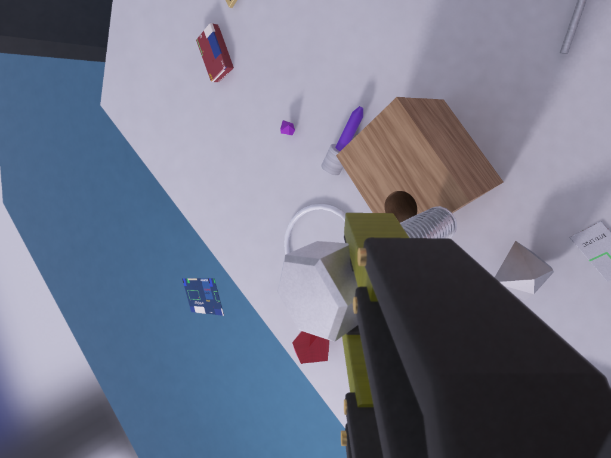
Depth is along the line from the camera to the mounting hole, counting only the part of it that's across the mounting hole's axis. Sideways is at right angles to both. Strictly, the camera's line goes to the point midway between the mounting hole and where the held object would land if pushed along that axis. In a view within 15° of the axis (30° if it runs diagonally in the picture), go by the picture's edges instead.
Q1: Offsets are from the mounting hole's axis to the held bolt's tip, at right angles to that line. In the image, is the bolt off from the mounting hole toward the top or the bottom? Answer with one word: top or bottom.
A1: bottom
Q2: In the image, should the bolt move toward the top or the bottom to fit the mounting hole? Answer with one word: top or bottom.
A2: top
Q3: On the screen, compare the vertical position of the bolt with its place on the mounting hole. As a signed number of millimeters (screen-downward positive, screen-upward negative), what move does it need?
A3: -17.8 mm
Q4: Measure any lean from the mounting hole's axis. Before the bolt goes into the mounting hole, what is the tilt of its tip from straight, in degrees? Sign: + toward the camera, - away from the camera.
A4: +6°
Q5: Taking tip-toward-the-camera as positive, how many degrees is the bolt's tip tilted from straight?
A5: 6 degrees
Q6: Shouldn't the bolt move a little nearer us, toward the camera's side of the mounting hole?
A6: No
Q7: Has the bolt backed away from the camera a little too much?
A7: No
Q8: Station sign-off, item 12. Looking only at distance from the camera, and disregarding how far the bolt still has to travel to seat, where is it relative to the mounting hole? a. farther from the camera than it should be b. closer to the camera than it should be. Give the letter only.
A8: b
